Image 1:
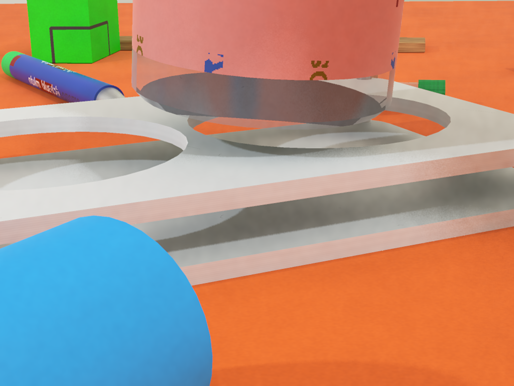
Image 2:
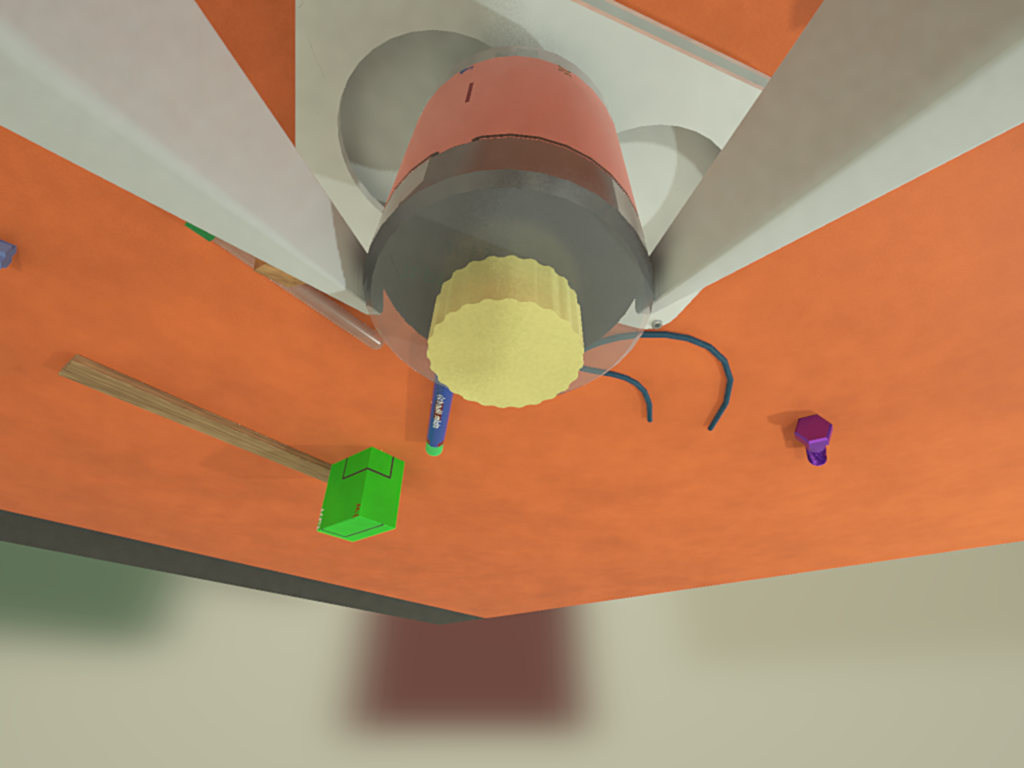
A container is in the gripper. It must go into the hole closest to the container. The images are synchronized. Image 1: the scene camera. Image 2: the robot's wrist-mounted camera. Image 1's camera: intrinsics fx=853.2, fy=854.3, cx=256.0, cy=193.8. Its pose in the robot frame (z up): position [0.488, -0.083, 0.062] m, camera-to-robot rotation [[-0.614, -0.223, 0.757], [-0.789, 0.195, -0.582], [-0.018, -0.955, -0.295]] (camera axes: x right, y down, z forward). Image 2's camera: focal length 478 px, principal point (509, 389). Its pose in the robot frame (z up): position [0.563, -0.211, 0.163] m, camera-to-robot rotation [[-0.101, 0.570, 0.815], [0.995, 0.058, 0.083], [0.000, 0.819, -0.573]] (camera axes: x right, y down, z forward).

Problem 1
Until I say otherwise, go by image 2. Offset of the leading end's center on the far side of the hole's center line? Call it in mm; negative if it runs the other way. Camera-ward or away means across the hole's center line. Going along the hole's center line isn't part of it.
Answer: -5
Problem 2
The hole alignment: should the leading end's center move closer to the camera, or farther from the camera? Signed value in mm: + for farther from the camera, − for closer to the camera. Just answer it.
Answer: +5
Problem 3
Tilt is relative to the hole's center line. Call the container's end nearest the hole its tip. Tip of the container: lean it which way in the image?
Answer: Left
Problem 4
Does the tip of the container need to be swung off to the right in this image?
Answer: No.
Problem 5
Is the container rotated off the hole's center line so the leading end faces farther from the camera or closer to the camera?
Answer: farther
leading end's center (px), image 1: (261, 97)
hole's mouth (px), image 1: (317, 116)
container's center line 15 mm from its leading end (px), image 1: (265, 30)
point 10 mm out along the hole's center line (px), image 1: (317, 76)
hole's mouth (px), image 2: (446, 153)
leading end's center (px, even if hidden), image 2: (515, 161)
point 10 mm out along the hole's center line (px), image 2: (443, 171)
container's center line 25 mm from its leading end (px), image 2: (513, 204)
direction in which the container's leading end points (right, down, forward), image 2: [0.03, -0.77, 0.64]
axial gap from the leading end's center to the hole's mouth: 8 mm
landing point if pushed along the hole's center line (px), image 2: (515, 146)
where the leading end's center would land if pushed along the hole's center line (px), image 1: (261, 132)
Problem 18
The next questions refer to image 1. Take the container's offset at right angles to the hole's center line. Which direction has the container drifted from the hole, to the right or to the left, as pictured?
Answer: It has drifted to the left.
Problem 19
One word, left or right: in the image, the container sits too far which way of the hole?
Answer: left
